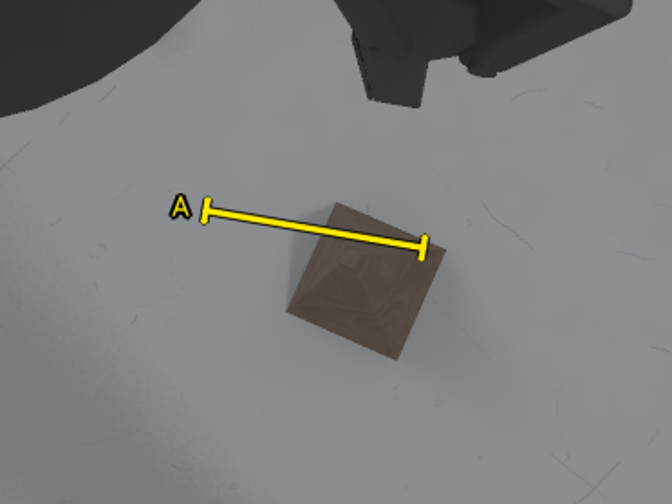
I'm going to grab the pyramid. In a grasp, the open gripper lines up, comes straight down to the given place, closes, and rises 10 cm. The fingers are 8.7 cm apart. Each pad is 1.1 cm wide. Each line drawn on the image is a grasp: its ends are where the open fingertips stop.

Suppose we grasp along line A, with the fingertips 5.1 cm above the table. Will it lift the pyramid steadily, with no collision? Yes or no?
Yes
